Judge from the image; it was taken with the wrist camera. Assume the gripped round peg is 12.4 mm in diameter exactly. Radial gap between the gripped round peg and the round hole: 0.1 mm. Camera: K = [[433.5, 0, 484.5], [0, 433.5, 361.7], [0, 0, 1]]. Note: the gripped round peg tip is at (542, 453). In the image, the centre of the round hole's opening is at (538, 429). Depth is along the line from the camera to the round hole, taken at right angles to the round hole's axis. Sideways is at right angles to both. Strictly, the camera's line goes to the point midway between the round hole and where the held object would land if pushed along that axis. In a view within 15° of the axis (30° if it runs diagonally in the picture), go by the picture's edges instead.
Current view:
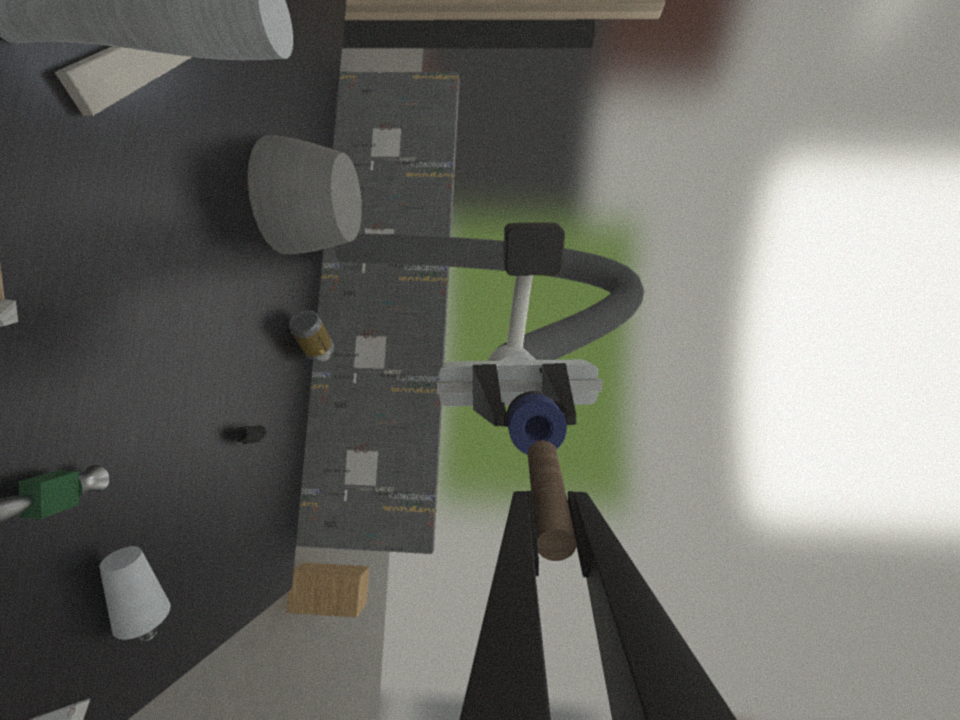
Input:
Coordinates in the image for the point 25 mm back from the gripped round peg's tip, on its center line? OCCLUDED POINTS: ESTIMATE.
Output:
(547, 490)

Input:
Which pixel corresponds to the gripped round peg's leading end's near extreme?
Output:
(536, 441)

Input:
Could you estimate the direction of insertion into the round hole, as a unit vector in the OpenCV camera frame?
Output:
[-0.01, -0.13, 0.99]

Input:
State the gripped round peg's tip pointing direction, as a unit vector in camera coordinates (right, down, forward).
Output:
[0.04, -0.34, 0.94]

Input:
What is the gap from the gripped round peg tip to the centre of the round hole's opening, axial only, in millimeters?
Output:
28.3

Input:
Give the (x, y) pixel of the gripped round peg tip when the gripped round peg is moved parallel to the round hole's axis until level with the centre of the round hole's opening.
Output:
(533, 433)

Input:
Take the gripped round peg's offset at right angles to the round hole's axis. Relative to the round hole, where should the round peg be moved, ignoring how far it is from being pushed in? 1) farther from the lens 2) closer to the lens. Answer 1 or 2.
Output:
2

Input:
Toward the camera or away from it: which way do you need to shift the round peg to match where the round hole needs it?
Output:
Toward

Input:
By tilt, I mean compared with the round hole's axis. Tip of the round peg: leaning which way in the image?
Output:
Right

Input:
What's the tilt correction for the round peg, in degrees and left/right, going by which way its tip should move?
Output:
8° left

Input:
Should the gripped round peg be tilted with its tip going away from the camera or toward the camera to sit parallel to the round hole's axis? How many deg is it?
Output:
10° away

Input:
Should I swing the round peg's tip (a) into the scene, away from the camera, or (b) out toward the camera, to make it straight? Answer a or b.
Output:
a

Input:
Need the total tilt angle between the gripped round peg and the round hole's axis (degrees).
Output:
13
